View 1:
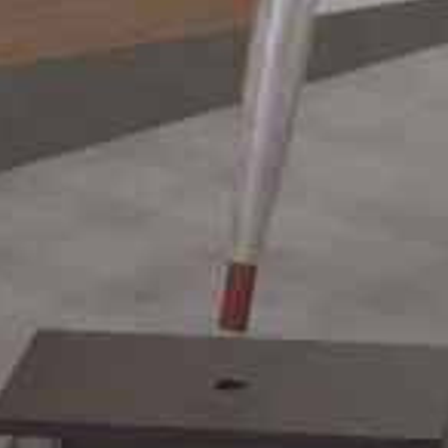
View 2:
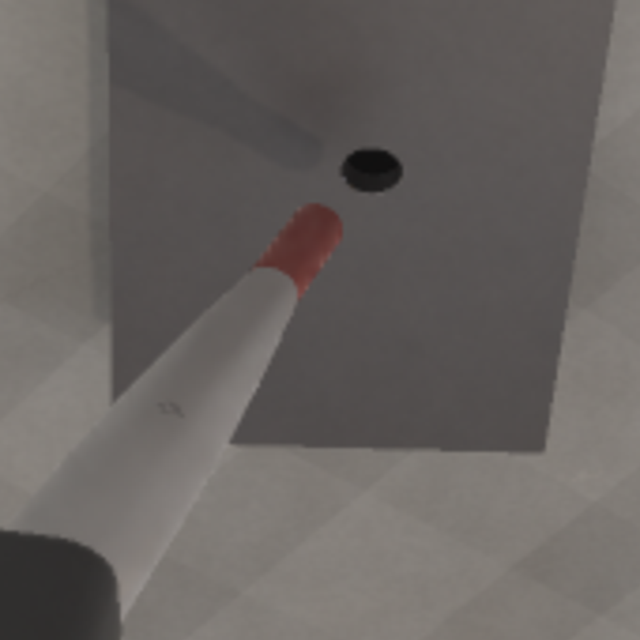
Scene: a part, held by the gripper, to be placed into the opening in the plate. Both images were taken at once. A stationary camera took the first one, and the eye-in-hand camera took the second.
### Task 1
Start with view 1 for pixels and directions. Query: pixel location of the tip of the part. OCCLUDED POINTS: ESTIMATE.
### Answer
(232, 330)
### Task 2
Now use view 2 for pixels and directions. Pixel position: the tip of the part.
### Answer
(318, 225)
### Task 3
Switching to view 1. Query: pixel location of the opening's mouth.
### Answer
(231, 384)
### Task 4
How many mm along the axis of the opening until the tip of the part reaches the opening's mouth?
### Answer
5.7 mm
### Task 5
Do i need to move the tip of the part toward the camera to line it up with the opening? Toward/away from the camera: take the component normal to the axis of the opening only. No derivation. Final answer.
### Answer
Yes
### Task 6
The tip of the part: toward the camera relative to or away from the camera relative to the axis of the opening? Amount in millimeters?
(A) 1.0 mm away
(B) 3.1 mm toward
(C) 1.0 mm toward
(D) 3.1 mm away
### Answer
D
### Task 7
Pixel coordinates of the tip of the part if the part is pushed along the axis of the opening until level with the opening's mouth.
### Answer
(232, 375)
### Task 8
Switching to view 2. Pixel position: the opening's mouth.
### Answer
(371, 171)
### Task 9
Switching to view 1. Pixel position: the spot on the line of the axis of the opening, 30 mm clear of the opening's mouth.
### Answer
(228, 143)
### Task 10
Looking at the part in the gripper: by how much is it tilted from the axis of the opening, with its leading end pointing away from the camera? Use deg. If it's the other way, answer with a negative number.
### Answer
-15
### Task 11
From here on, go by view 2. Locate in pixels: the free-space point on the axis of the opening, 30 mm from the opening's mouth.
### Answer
(340, 503)
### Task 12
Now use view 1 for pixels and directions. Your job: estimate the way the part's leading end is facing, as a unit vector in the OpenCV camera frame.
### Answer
[-0.17, 0.99, -0.04]
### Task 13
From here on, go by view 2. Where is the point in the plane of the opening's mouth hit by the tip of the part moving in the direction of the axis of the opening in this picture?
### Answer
(325, 171)
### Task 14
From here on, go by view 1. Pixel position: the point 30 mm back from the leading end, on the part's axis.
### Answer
(273, 84)
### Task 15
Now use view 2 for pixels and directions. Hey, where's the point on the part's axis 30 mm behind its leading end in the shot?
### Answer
(110, 509)
